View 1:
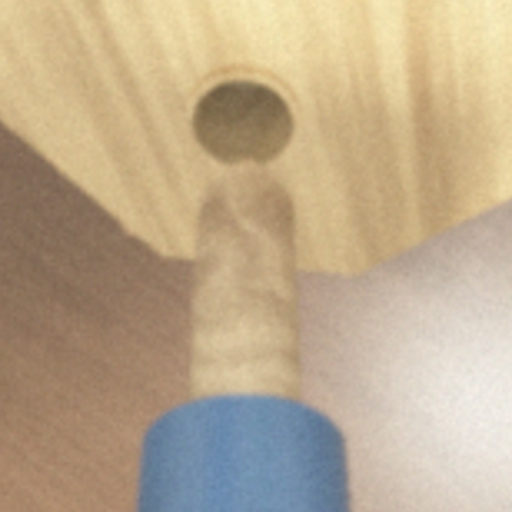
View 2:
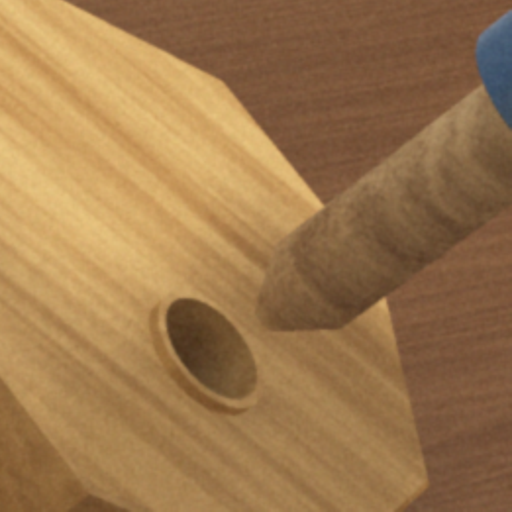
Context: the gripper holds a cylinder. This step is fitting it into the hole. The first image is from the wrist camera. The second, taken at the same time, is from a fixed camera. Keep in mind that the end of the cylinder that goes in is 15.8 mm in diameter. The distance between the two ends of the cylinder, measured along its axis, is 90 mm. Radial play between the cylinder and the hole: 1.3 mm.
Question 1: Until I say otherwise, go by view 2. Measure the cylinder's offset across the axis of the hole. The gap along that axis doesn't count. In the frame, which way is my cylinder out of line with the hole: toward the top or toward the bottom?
bottom
